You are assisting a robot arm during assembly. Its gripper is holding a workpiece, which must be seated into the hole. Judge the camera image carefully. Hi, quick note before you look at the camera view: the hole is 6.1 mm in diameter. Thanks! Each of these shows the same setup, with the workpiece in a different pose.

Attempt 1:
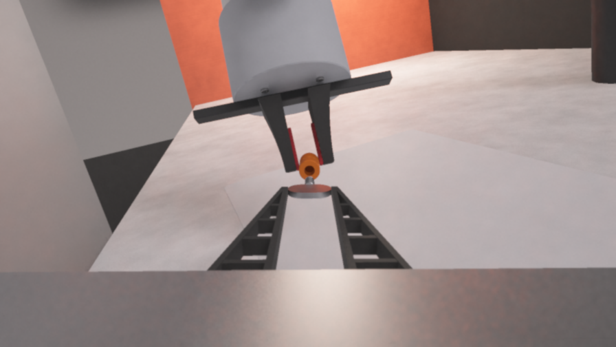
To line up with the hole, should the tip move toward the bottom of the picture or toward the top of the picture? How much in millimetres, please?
0.0 mm

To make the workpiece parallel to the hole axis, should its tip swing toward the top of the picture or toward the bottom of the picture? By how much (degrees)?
0°

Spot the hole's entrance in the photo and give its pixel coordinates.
(309,170)

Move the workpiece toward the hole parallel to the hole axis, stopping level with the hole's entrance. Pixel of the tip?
(309,170)

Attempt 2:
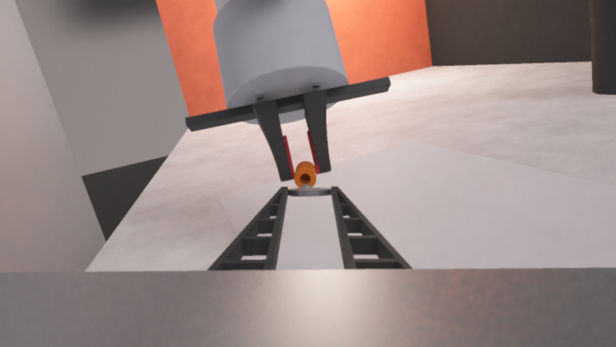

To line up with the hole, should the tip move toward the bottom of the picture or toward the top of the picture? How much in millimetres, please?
up, 2.2 mm

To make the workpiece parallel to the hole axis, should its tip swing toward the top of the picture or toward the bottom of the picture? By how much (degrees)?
up, 9°

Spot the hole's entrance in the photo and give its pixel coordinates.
(305,179)

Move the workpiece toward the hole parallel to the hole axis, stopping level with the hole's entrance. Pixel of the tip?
(305,183)

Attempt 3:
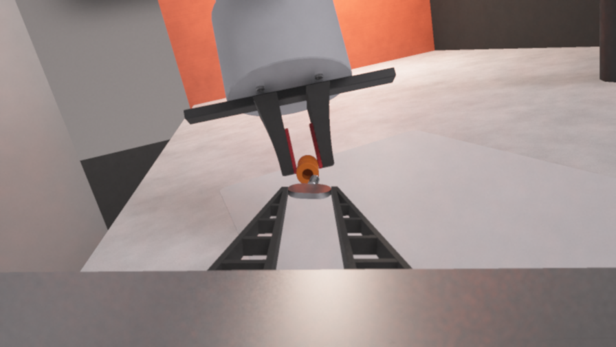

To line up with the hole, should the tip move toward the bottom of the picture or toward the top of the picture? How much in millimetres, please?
up, 0.8 mm

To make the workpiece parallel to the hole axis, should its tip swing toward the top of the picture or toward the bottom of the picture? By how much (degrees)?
down, 2°

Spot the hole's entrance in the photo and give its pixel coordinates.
(307,174)

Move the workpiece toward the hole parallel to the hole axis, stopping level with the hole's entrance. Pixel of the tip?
(314,175)

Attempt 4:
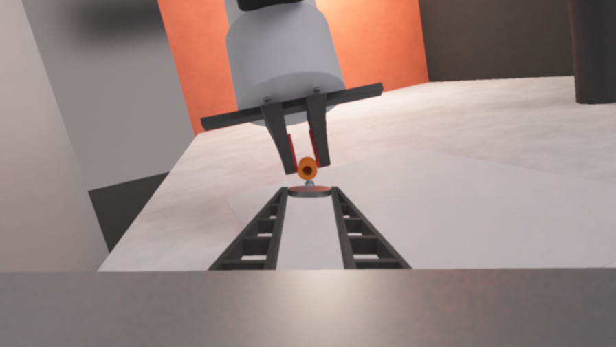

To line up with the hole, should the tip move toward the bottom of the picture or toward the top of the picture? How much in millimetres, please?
up, 0.7 mm

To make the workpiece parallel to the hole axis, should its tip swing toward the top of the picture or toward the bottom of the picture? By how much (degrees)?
0°

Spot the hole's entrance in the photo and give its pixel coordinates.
(307,170)

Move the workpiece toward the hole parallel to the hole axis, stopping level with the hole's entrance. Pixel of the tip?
(309,171)

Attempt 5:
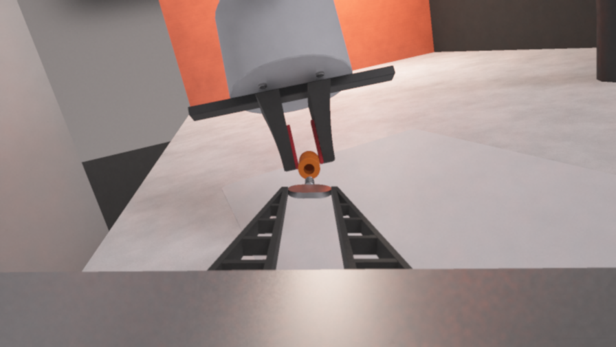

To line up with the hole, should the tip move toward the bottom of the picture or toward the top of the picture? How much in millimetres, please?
up, 3.2 mm

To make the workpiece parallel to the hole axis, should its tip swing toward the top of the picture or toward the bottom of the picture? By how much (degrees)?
0°

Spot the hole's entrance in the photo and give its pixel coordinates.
(309,169)

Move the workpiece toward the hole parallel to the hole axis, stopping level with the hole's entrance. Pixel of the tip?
(309,174)

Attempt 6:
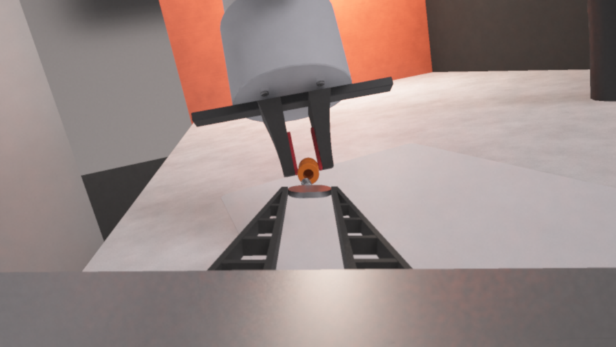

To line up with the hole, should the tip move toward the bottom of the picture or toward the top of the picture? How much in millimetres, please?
up, 0.9 mm

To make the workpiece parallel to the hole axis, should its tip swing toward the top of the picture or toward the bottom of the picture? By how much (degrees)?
0°

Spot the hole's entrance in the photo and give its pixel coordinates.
(308,174)

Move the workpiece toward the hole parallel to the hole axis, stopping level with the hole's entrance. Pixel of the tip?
(305,175)

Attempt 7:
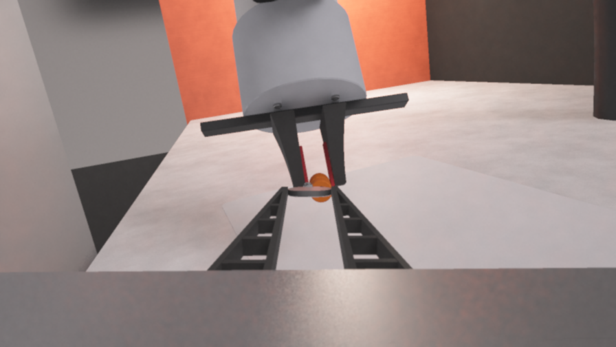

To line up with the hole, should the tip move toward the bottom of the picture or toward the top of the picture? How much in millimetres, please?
down, 4.7 mm

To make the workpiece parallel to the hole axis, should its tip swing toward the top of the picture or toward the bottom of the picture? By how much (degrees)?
up, 6°

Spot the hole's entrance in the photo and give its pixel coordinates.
(321,191)

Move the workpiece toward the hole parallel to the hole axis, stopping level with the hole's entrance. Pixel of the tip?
(307,183)

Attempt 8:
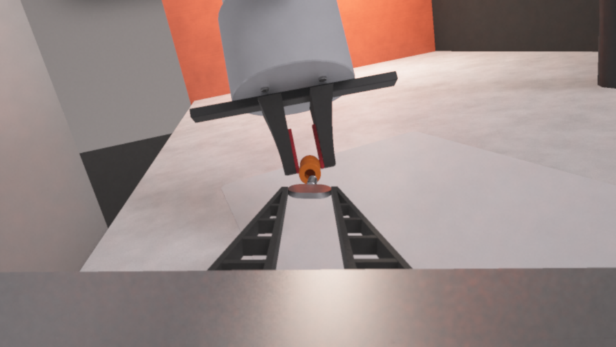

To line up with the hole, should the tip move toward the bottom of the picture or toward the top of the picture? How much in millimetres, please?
down, 0.2 mm

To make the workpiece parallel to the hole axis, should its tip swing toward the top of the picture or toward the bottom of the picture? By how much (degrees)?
down, 1°

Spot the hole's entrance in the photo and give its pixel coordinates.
(309,174)

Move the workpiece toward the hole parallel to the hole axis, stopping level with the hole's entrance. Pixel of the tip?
(312,173)
